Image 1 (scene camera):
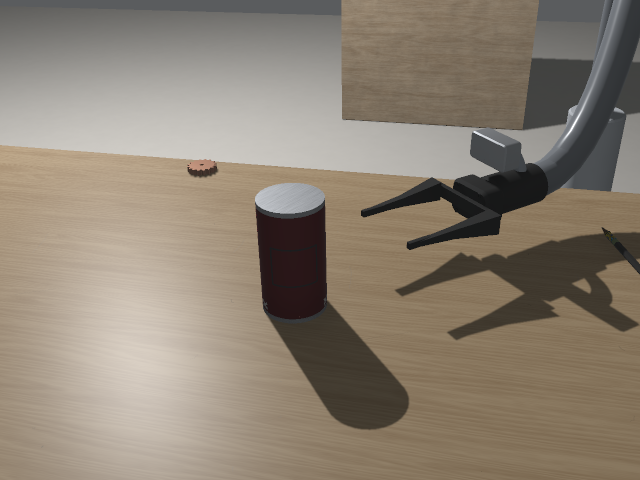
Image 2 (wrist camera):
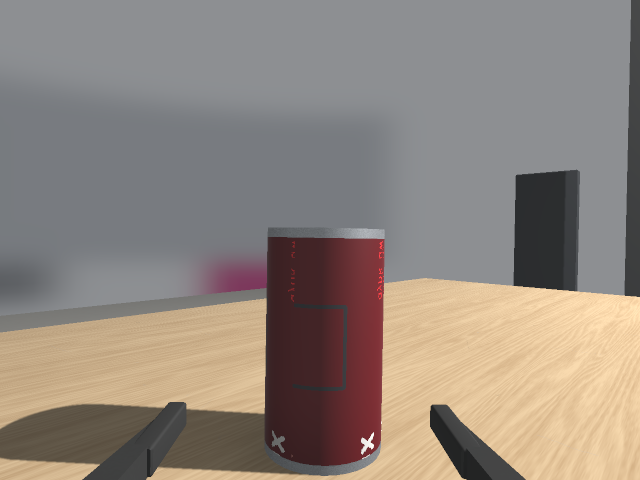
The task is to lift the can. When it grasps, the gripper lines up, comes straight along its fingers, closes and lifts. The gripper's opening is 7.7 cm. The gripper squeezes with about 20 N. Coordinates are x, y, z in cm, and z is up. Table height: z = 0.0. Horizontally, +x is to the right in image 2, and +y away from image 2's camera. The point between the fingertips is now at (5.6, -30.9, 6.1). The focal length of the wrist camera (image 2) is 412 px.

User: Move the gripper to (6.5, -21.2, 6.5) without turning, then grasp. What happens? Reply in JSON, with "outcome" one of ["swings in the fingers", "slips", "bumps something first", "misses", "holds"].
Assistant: {"outcome": "holds"}
